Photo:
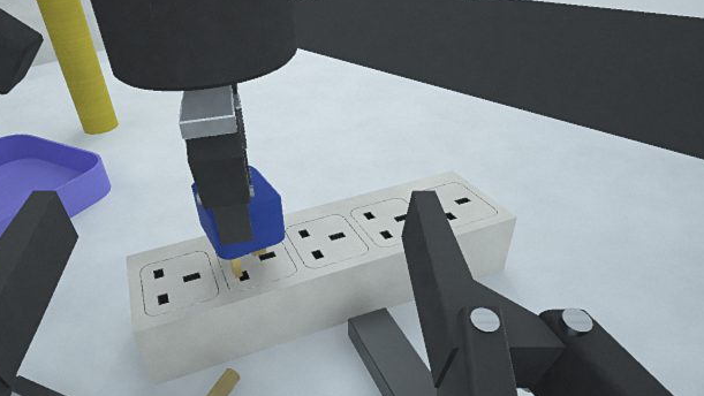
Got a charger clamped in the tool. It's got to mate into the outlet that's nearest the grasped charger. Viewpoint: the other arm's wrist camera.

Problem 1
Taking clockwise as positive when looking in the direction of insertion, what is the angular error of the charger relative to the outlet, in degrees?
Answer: -6°

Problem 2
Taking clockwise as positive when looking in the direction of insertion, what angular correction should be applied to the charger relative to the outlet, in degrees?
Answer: 6°

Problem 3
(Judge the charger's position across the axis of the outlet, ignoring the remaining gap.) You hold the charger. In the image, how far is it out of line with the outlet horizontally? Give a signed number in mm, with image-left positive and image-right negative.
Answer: +4.3 mm

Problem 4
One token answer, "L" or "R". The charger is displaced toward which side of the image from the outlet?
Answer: L
